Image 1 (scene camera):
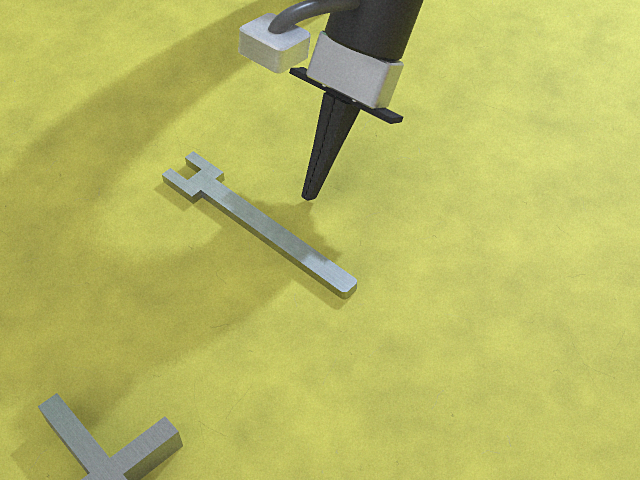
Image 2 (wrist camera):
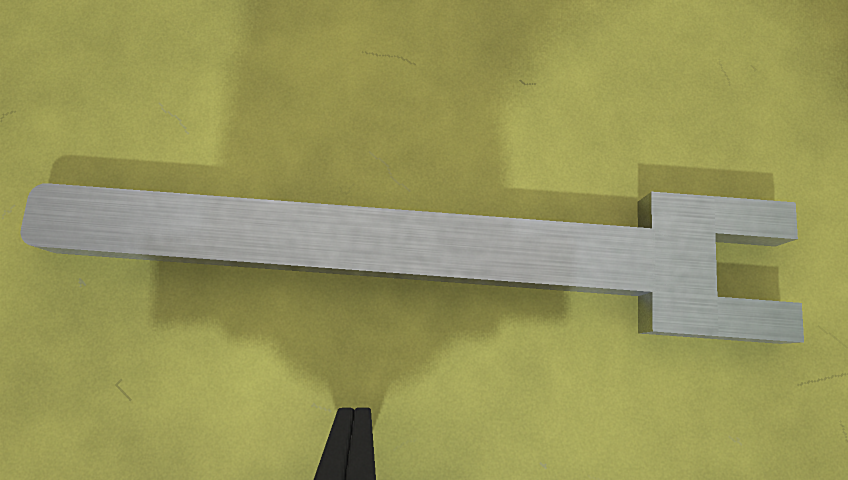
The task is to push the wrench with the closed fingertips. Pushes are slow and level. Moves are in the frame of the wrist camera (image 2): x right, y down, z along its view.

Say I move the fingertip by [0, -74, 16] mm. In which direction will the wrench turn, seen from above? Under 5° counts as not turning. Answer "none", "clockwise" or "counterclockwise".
clockwise

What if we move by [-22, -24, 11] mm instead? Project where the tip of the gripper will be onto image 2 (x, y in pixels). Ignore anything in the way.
[288, 334]
